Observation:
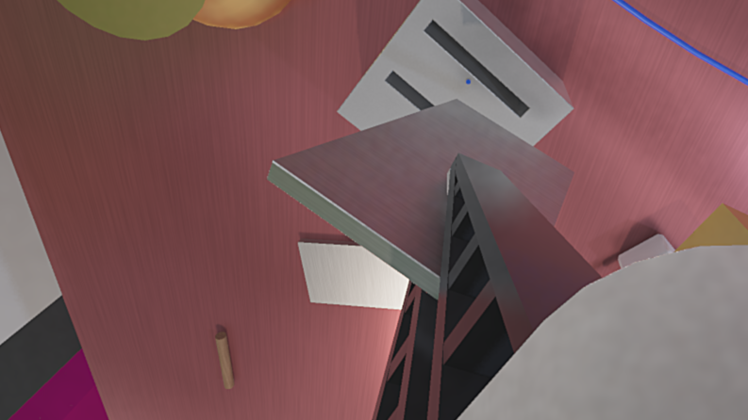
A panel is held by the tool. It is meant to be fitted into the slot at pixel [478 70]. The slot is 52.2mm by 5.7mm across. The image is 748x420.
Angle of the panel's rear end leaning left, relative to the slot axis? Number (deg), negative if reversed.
+14.4
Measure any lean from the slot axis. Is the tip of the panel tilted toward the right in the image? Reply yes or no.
yes
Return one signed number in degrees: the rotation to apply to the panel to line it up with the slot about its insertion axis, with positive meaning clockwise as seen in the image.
14.6
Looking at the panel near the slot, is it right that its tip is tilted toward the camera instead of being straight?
No
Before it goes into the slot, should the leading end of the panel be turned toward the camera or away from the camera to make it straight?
toward
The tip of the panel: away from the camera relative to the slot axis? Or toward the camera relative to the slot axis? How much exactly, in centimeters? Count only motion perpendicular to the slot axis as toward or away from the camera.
away, 1.8 cm
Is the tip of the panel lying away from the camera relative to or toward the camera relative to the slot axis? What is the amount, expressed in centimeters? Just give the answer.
away, 1.8 cm
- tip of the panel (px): (511, 139)
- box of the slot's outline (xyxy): [423, 19, 530, 118]
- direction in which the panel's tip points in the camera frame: [0.36, -0.31, 0.88]
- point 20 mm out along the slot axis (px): (475, 85)
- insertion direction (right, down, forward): [0.11, -0.50, 0.86]
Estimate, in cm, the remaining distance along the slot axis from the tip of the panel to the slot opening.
Unclear when looking along the axis: probably 2.1 to 4.1 cm. A look from the side would help.
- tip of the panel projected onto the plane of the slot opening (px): (510, 115)
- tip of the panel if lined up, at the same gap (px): (474, 89)
